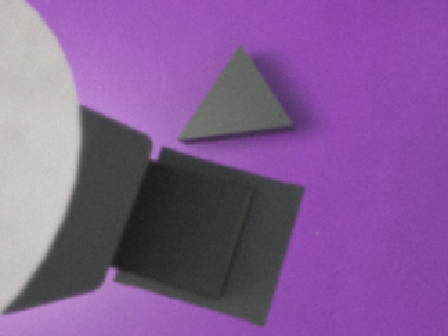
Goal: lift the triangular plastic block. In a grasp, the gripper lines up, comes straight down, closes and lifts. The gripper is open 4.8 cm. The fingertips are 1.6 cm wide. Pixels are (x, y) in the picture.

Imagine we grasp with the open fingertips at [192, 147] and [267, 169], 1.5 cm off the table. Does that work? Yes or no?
No
